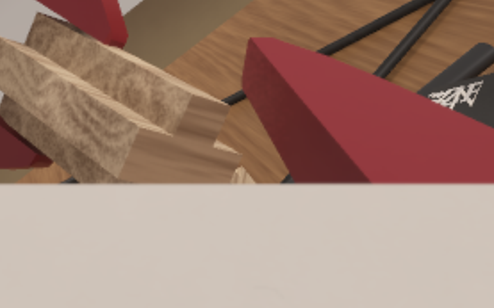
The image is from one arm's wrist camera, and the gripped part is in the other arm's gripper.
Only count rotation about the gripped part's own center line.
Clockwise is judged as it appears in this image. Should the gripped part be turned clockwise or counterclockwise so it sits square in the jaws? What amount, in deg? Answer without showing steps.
Clockwise, 5 degrees
